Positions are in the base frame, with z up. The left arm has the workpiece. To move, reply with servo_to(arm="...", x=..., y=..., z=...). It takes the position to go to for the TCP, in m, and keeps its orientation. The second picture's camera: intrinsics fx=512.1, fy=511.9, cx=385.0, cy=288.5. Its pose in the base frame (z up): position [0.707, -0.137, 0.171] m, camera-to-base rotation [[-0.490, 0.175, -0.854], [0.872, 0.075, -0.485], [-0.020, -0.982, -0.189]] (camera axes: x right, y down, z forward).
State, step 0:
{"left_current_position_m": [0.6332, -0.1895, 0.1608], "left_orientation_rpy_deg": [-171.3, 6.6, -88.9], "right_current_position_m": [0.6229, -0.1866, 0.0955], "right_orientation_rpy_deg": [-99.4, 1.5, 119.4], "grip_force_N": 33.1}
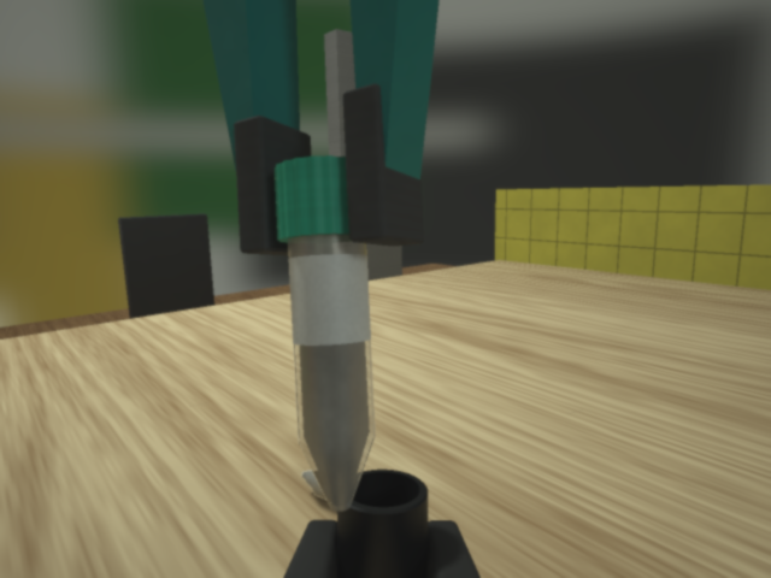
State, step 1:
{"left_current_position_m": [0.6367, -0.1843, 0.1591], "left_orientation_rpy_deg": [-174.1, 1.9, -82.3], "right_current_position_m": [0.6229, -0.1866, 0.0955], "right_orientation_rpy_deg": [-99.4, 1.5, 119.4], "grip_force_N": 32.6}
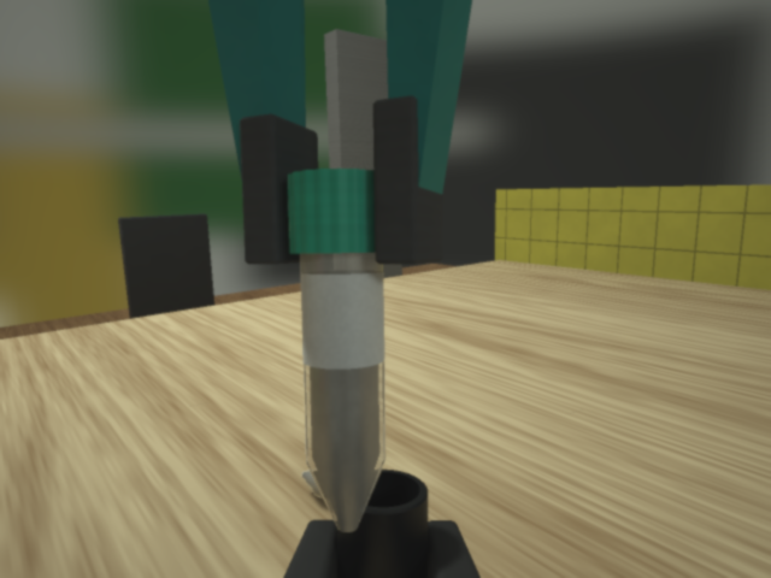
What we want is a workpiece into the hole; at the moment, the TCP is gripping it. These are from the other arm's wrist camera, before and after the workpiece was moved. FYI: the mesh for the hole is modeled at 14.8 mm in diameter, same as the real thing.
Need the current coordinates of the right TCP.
[0.6229, -0.1866, 0.0955]
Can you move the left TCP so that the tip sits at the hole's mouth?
servo_to(arm="left", x=0.6214, y=-0.1861, z=0.1573)
